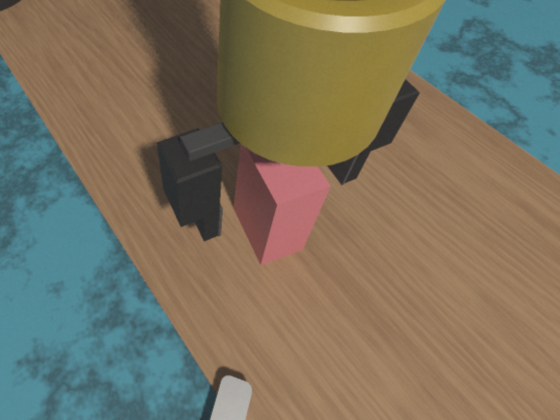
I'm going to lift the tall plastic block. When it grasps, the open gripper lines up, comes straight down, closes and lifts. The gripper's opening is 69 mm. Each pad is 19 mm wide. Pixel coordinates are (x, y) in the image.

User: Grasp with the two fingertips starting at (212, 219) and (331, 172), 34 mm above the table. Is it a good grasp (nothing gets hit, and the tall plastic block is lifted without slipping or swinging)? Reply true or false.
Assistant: true
